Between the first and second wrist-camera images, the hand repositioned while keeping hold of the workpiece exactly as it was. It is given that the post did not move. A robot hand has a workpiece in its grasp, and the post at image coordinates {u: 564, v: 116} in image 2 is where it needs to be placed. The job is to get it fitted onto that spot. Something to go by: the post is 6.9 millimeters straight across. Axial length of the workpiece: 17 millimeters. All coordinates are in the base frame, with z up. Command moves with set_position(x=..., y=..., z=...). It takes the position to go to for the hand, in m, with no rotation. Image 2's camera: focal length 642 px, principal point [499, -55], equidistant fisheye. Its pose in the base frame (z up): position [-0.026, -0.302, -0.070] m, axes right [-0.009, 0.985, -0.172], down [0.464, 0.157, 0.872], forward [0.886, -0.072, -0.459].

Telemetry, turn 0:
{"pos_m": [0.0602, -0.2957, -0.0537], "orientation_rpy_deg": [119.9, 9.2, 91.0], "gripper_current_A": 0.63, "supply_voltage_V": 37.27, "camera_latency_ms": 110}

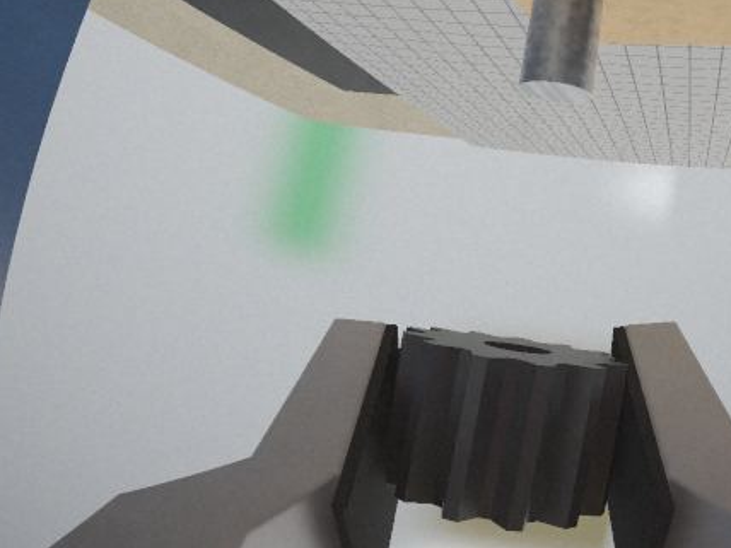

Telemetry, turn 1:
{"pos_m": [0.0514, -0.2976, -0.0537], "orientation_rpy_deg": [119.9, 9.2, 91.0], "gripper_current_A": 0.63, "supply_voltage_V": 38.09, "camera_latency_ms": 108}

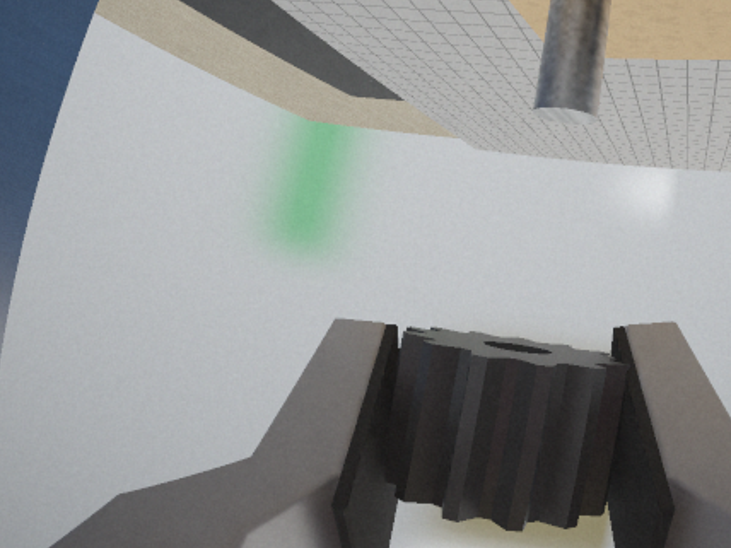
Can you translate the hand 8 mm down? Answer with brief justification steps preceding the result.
Now at [0.0514, -0.2976, -0.0537]
Move by [0.0000, 0.0000, -0.0080]
x: 0.0514 + 0.0000 = 0.0514
y: -0.2976 + 0.0000 = -0.2976
z: -0.0537 - 0.0080 = -0.0617
So: set_position(x=0.0514, y=-0.2976, z=-0.0617)
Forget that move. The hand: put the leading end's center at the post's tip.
set_position(x=0.0475, y=-0.2970, z=-0.0791)
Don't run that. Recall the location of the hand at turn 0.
[0.0602, -0.2957, -0.0537]
